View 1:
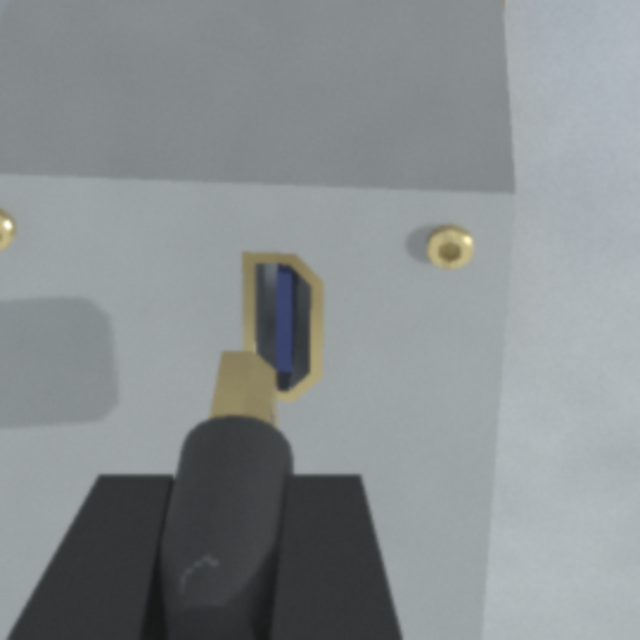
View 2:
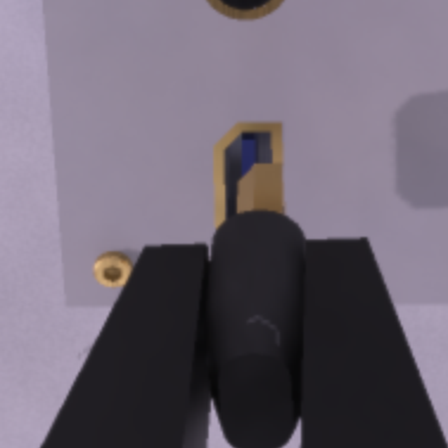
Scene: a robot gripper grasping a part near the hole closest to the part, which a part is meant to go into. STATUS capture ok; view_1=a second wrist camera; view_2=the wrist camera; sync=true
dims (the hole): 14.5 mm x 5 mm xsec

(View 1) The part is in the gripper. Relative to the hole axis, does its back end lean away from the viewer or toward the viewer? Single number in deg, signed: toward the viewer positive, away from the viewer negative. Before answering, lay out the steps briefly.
Tip at [252, 413]
20 mm back along its center line: [223, 593]
If it were straight, that would be at [225, 593]
The difference has a component of 0.3 px away from the viewer
At about 9.55 px/mm, that's 0.3 / 9.55 = 0.0 mm
Its back end leans asin(0.0 / 20) = 0° that way
Answer: 0

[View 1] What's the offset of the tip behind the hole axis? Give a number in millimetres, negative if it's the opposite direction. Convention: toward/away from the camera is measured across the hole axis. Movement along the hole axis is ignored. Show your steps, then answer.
View 1: tip at [252, 413], hole at [283, 328]
View 2: tip at [263, 219], hole at [248, 188]
Let g be the gap along the axis, d the offset away from view 1's camera, and s the offset to the right in view 1
s ≈ -1.6 mm
In view 1 it looks 7.4 mm out along the axis: 0.63 g + 0.78 d + 0.01 s = 7.4
In view 2 it looks 3.0 mm out along the axis: 0.59 g - 0.81 d - 0.03 s = 3.0
Solving: g = 8.6 mm, d = 2.6 mm
Answer: 2.6

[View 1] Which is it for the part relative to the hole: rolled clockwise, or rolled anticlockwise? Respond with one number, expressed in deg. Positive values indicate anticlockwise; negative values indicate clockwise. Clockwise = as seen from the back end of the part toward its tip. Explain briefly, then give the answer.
Across its tip, its midline runs from [226, 413] to [278, 413]
Matched to the hole, that would run from [226, 412] to [278, 414]
So it's rolled about 2° anticlockwise
Answer: 2

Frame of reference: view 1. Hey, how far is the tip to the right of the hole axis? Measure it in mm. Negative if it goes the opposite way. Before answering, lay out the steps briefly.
Tip at [252, 413], hole at [283, 328]
Gap along the axis ≈ 8.6 mm
Pushed straight in, it lands at [262, 349]
Its miss has a component of 18.0 px to the left
Scale that way ≈ 11.0 px/mm
Offset = 18.0 / 11.0 = 1.6 mm
Answer: -1.6

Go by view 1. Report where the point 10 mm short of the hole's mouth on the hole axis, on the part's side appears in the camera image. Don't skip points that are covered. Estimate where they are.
[273, 403]

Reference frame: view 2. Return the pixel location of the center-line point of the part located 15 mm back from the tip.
[259, 317]

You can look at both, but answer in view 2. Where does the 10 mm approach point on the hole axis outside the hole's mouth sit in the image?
[244, 247]

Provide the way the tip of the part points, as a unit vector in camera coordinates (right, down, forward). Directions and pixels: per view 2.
[-0.05, -0.43, 0.90]

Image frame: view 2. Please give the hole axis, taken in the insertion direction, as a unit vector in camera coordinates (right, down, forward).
[-0.04, -0.43, 0.90]

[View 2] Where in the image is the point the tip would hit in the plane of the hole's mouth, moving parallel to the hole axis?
[266, 169]
